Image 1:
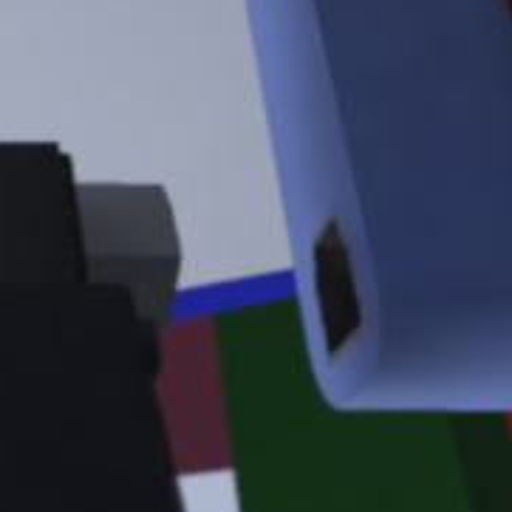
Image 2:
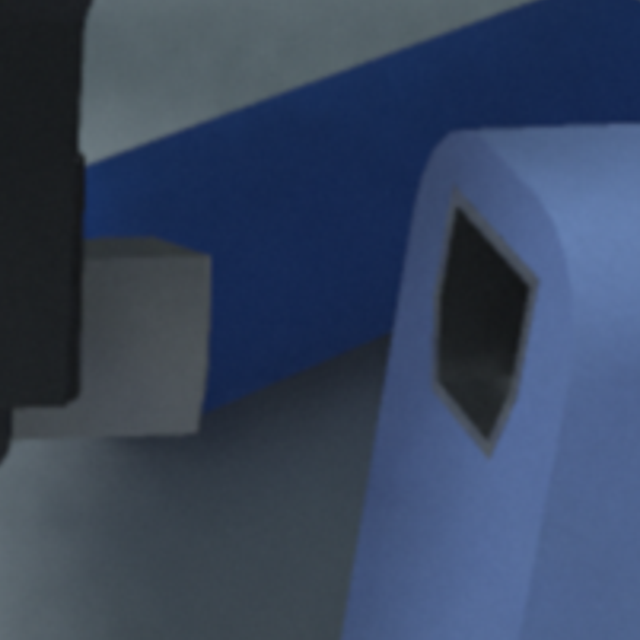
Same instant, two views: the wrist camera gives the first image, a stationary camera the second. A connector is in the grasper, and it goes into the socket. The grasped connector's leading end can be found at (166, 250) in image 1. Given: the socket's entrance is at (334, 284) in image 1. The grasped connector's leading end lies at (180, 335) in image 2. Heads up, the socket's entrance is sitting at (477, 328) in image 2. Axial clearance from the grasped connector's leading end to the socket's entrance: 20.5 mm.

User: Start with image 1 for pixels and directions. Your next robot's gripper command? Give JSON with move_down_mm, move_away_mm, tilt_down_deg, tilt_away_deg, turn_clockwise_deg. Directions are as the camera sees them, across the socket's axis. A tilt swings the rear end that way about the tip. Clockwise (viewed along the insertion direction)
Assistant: {"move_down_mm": 3.9, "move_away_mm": 4.3, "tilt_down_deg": 1, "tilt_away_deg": 1, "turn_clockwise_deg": 19}
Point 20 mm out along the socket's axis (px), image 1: (167, 284)
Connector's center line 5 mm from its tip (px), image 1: (124, 250)
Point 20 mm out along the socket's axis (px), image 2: (215, 341)
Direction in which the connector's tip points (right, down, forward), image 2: [0.99, -0.05, 0.16]
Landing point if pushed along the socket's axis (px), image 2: (445, 322)
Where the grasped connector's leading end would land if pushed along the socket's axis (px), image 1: (343, 251)
